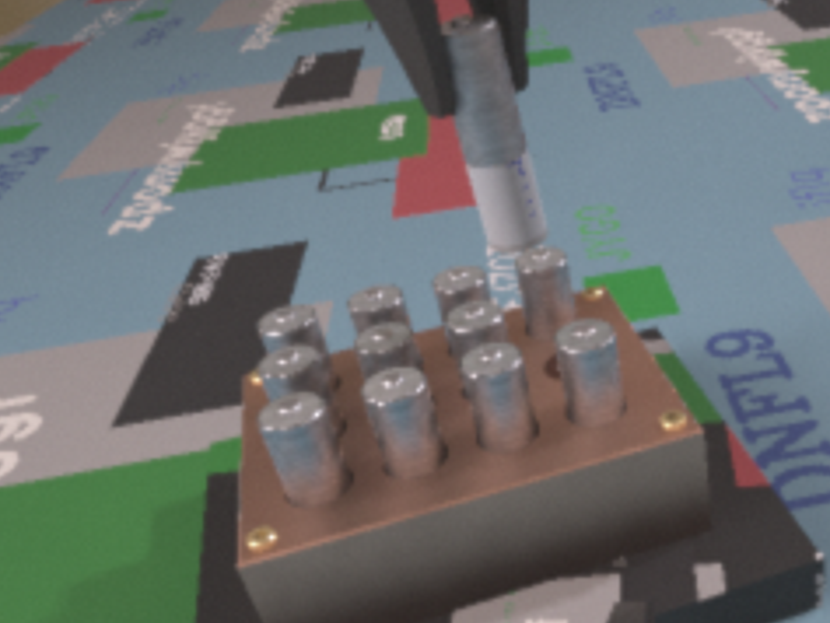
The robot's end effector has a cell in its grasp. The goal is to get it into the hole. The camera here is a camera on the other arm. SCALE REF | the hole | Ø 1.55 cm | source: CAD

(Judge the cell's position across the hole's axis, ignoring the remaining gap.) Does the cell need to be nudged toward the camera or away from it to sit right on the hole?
Away from it

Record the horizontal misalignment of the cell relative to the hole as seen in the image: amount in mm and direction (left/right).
8 mm left

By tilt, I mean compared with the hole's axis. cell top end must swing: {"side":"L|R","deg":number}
{"side":"R","deg":3}

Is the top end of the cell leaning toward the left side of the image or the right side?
Left side
